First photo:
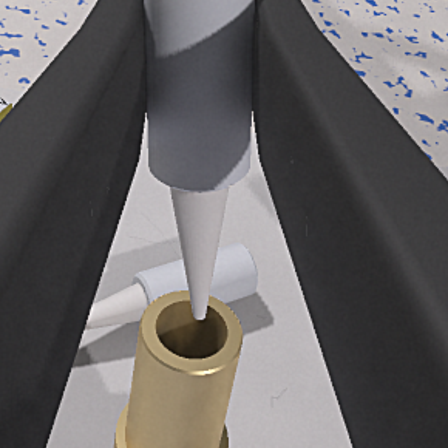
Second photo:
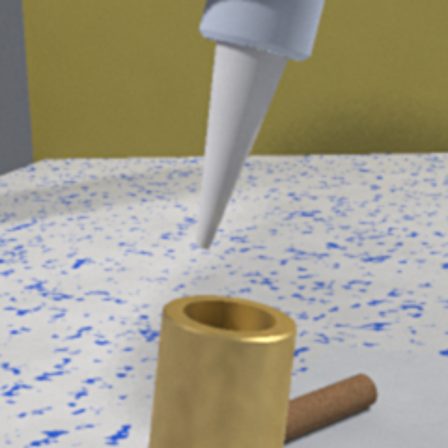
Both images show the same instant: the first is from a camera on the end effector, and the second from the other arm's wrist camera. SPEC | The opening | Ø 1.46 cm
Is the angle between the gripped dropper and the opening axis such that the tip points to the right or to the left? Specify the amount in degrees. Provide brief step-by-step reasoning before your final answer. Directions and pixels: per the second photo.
Tip at [202, 247]
30 mm back along its center line: [249, 61]
If it were straight, that would be at [222, 57]
The difference has a component of 27.2 px to the right
At about 6.51 px/mm, that's 27.2 / 6.51 = 4.2 mm
Its rear end leans asin(4.2 / 30) = 8° that way, so its tip points to the left
Answer: 8° left

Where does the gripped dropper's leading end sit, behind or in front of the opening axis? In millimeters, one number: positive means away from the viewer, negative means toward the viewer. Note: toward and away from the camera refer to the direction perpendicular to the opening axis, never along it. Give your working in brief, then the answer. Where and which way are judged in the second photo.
The second photo: tip at [202, 247], opening at [229, 315]
The first photo: tip at [199, 315], opening at [191, 328]
Let g be the gap along the axis, d the offset away from the second photo's camera, and s the offset to the right in the second photo
s ≈ -5.3 mm
In the second photo it looks 9.7 mm out along the axis: 0.95 g + 0.3 d = 9.7
In the first photo it looks 1.0 mm across the axis (right is positive): -0.9 d - 0.43 s = 1.0
Solving: g = 9.8 mm, d = 1.4 mm
Answer: 1.4

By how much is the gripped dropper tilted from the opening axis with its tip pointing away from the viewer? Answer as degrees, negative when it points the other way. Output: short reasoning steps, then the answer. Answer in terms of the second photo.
If it were straight, the gripped dropper would be seen about 76° from end-on
It's seen about 81° from end-on
Its rear end leans 81 - 76 = 5° away from the viewer, so its tip points toward the viewer
Answer: -5
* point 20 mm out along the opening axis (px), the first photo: [205, 253]
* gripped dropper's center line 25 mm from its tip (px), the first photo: [199, 202]
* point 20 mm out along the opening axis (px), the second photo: [243, 189]
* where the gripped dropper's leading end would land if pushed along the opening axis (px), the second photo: [196, 308]
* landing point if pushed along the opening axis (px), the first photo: [192, 351]
